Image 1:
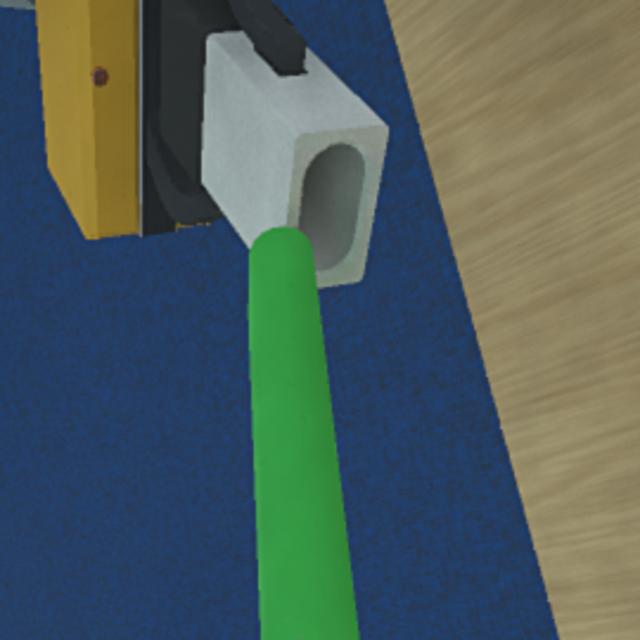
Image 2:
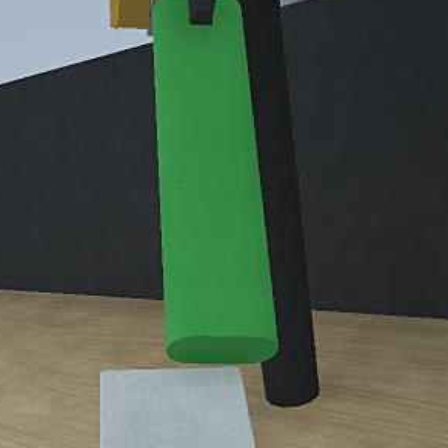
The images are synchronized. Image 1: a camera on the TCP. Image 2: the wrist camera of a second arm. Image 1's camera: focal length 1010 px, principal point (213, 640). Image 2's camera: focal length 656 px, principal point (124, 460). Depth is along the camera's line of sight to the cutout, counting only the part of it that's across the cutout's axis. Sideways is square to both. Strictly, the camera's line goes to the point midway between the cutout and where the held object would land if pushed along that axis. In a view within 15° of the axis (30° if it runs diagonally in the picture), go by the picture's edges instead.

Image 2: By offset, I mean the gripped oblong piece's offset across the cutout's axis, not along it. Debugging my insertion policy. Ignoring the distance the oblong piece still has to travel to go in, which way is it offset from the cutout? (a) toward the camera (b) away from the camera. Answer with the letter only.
a
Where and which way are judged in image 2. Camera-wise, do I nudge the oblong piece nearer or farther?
farther
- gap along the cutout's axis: 3.9 mm
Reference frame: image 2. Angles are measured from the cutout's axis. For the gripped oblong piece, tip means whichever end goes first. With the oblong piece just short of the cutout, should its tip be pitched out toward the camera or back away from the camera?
Out toward the camera
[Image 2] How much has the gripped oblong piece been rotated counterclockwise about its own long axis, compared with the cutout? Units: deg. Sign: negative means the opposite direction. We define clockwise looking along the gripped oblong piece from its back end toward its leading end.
4
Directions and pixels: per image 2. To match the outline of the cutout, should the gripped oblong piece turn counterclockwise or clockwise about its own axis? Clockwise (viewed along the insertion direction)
clockwise
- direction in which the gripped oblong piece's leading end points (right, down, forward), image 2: [0.02, 0.94, -0.34]
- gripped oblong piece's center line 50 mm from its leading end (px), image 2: (209, 183)
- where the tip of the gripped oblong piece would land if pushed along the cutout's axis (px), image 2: (224, 361)
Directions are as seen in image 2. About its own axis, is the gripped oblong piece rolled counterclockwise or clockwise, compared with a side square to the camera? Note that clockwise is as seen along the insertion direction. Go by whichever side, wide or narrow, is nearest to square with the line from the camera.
counterclockwise
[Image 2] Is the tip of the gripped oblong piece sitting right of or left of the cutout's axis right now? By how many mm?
right, 14.2 mm
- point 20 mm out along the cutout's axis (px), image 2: (163, 345)
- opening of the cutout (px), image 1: (331, 213)
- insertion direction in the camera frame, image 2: [0.02, 0.77, -0.64]
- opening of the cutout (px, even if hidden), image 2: (168, 398)
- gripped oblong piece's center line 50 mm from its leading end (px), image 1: (292, 443)
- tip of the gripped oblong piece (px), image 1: (279, 287)
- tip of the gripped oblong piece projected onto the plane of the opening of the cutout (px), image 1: (272, 277)
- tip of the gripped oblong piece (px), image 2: (222, 350)
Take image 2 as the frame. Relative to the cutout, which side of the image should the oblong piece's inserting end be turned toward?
Right
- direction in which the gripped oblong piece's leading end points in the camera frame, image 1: [0.00, -0.77, 0.64]
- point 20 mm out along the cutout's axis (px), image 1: (374, 263)
